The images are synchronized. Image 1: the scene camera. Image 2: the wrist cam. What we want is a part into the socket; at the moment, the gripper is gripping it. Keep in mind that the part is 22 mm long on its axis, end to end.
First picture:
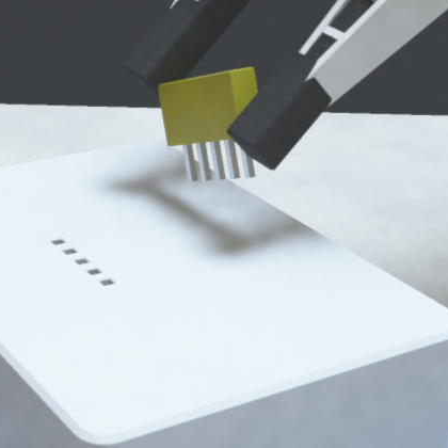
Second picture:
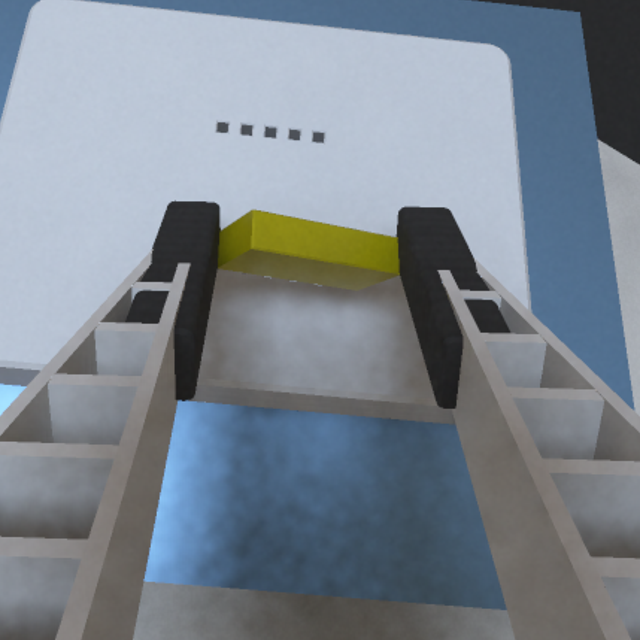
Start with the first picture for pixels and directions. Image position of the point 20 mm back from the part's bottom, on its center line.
(204, 84)
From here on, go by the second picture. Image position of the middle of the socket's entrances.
(270, 131)
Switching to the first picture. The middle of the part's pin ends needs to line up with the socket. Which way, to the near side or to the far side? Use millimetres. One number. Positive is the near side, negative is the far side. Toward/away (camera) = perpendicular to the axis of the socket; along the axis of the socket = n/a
18.6
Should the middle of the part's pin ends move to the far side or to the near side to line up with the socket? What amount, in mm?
Near side, 18.6 mm
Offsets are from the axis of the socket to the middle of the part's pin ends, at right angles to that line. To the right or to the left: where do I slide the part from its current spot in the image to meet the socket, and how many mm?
To the left, 27.6 mm
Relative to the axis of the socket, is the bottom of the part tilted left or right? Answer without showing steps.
Right
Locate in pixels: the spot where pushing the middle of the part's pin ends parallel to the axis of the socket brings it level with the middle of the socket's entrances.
(218, 226)
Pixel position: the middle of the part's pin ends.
(220, 179)
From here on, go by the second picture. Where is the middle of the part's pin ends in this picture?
(267, 273)
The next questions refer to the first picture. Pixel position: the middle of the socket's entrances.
(81, 260)
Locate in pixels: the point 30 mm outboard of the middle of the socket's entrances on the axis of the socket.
(83, 117)
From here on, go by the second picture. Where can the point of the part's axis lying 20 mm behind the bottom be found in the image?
(324, 245)
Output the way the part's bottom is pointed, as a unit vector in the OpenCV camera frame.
[-0.44, 0.37, 0.82]
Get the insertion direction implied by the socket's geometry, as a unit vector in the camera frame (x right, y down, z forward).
[-0.08, 0.44, 0.89]
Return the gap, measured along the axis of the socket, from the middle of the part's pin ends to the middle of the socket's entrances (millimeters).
10.9 mm
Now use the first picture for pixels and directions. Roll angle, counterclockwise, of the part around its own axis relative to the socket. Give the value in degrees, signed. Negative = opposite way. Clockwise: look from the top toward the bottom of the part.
2.6
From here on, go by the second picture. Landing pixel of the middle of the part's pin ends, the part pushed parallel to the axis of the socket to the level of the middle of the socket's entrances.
(262, 288)
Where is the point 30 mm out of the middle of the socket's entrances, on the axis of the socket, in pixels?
(285, 56)
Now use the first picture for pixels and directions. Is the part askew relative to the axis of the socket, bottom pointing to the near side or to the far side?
Near side
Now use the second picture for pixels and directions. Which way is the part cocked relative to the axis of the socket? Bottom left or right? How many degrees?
Left, 21.6°
